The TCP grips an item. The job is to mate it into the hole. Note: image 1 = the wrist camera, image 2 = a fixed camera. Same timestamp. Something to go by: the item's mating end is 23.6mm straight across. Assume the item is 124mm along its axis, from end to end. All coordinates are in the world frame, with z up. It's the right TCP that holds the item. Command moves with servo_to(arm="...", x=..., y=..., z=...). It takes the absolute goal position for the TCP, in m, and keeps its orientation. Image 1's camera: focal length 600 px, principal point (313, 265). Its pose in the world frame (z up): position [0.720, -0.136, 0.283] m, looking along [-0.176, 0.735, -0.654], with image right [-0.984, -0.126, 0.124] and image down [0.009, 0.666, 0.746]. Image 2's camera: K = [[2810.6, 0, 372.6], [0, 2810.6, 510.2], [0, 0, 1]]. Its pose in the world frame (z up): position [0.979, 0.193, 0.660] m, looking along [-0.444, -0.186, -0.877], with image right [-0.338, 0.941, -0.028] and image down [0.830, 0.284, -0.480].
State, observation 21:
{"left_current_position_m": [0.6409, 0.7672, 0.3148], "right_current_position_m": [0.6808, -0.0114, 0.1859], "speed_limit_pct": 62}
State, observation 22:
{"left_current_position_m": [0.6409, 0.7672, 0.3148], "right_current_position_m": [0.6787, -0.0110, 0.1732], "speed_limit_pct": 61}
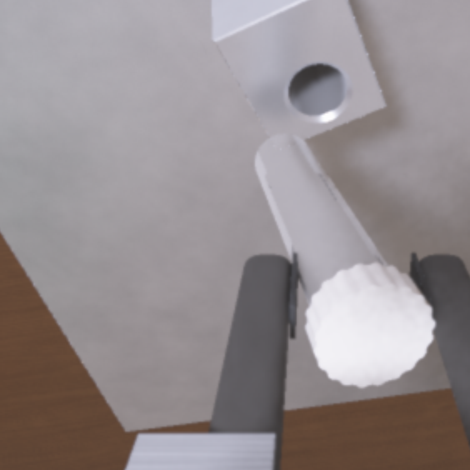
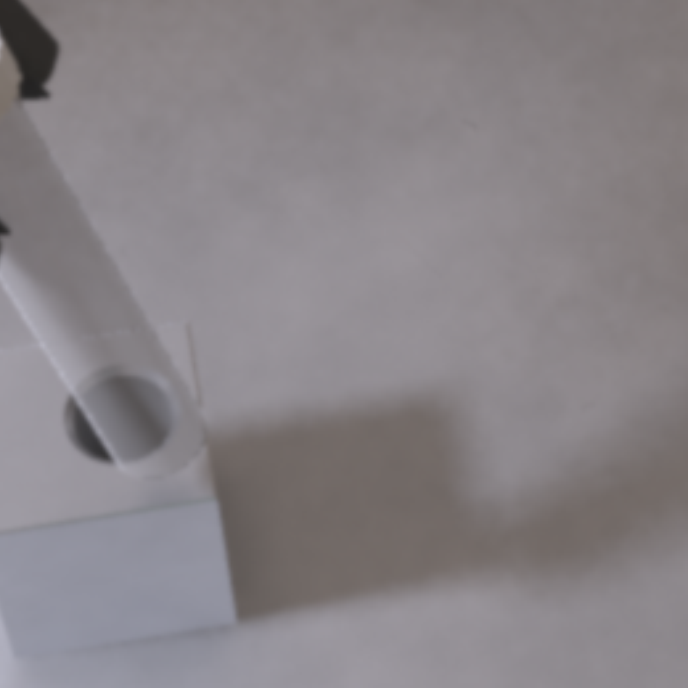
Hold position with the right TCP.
servo_to(arm="right", x=0.6787, y=-0.0110, z=0.1732)
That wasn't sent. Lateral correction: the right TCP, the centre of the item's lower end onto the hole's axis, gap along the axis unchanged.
servo_to(arm="right", x=0.6638, y=-0.0299, z=0.1732)
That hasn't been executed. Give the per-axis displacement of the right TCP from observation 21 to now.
[-0.0021, 0.0004, -0.0127]
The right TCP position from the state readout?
[0.6787, -0.0110, 0.1732]
